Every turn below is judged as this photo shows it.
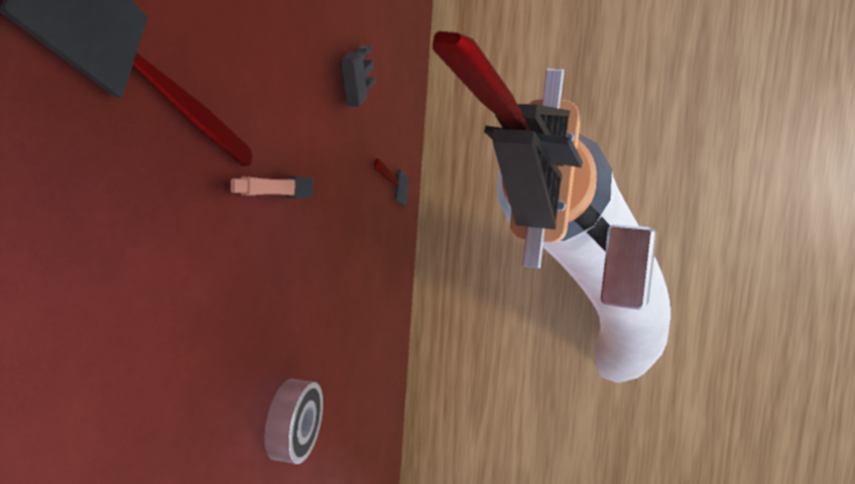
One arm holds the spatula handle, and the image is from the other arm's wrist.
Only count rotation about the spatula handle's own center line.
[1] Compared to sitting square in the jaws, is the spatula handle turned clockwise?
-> Yes
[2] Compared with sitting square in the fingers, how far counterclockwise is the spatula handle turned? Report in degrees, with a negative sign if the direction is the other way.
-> -6
